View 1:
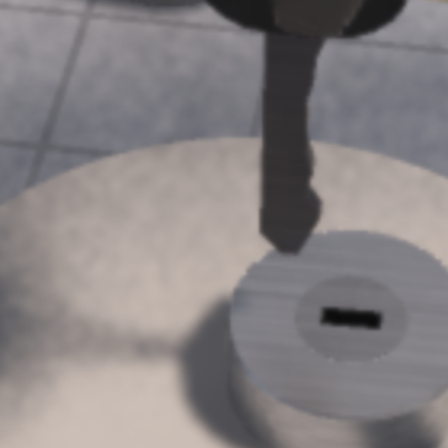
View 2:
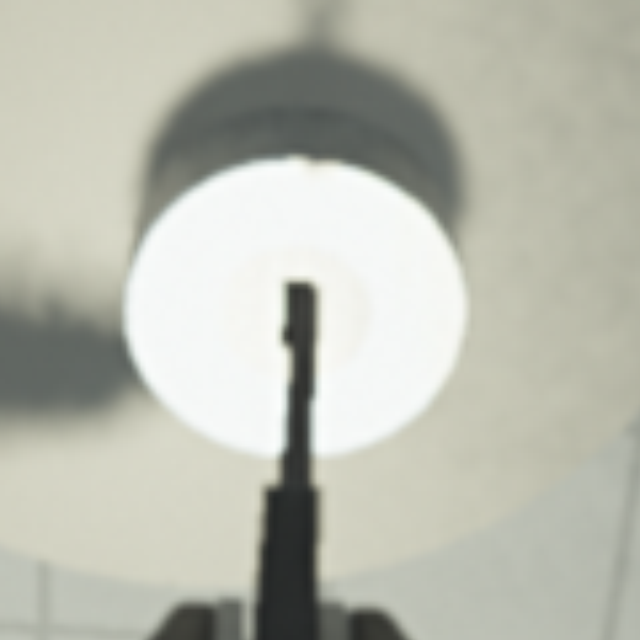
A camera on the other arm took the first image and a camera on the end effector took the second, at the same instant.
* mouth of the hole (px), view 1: (351, 318)
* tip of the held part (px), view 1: (289, 245)
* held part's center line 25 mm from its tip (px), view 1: (298, 74)
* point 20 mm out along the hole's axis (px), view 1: (360, 188)
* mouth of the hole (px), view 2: (295, 314)
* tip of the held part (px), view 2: (307, 300)
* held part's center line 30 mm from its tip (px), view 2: (291, 557)
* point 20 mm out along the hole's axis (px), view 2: (299, 456)
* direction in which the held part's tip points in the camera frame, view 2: [0.10, -0.41, 0.91]
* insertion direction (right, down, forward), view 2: [0.05, -0.40, 0.92]
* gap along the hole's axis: 10.2 mm
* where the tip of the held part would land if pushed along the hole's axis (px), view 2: (304, 236)
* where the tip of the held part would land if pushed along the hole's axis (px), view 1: (288, 309)
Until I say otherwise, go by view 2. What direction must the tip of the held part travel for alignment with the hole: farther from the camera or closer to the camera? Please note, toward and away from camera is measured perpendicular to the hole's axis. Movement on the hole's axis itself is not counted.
farther
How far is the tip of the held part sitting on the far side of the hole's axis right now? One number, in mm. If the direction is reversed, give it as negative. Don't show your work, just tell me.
-6.9
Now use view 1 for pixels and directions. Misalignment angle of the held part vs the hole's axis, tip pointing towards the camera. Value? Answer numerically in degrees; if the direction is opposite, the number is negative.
-3.0
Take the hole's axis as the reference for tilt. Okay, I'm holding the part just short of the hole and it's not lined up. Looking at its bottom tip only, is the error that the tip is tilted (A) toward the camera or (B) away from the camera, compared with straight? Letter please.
B
